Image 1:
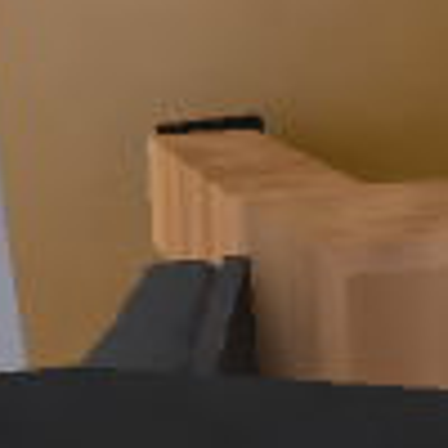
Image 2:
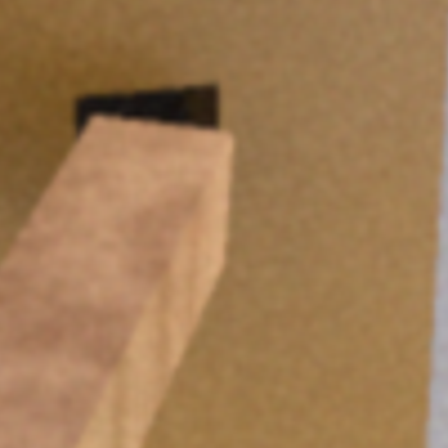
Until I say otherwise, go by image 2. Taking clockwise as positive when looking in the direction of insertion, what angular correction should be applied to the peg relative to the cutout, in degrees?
-5°

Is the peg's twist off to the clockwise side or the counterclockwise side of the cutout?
clockwise

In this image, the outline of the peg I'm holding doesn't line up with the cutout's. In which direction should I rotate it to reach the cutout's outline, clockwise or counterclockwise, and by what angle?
Counterclockwise, 5°.

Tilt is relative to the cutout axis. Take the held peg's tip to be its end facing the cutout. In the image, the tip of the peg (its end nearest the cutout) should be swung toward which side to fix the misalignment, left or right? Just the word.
left

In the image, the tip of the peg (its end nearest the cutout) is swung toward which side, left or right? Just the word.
right

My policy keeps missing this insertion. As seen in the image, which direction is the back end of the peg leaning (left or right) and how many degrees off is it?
Left, 19 degrees
